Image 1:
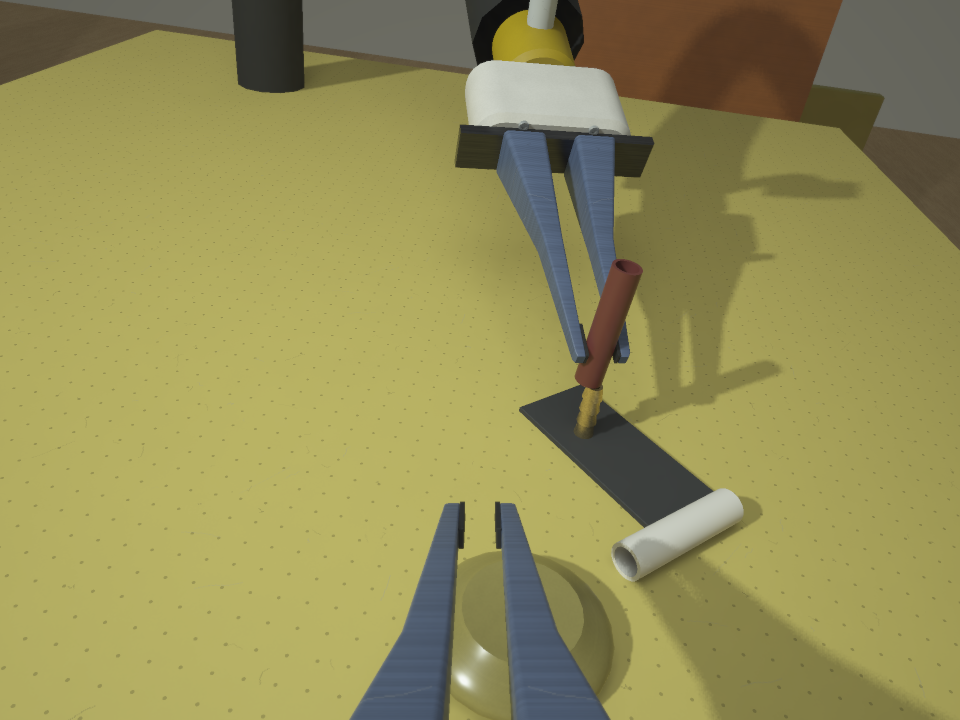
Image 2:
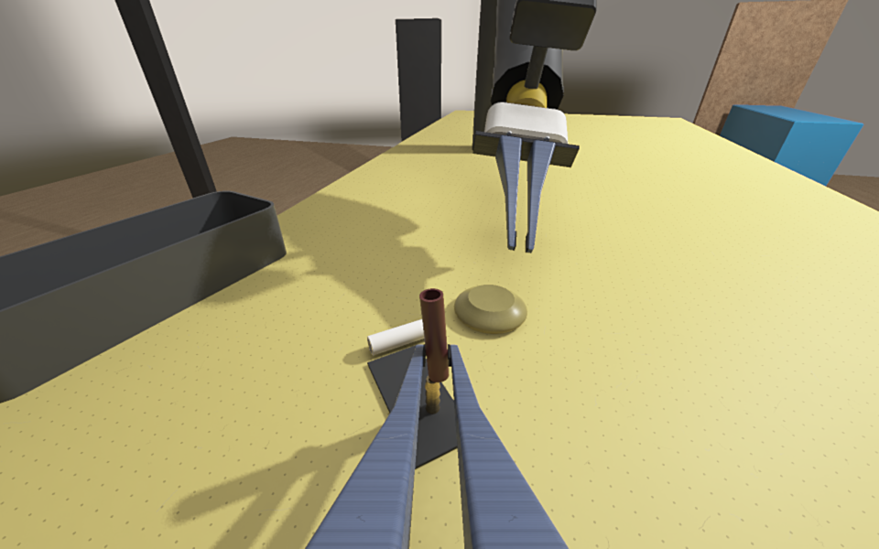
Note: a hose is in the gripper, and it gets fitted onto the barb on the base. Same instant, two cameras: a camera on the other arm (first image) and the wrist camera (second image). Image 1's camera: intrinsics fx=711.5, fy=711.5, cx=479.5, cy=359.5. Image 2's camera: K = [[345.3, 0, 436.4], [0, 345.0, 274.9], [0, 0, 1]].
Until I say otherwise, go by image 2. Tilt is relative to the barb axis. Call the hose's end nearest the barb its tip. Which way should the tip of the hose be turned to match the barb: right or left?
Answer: Left
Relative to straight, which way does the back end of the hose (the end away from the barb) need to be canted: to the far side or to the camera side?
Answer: Camera side
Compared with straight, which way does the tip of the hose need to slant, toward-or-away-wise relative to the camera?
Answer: Away from the camera
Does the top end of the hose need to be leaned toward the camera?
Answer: Yes
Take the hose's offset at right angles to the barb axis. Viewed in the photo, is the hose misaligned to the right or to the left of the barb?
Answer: Right
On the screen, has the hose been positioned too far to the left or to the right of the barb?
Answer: It has been positioned too far to the right.
